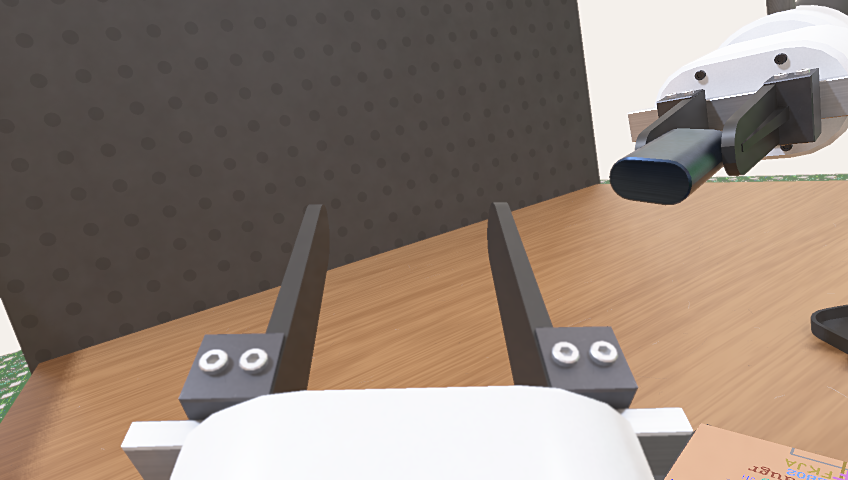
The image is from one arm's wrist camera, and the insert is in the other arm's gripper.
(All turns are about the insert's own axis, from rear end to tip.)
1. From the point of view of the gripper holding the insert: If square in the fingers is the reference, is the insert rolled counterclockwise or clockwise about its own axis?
Counterclockwise
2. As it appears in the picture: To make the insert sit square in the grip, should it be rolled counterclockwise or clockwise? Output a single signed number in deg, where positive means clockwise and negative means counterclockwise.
-10
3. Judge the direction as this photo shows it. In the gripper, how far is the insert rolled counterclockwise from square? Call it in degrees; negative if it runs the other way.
-10
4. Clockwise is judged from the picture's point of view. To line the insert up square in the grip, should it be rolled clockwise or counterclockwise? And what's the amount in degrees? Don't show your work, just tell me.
Counterclockwise, 10°
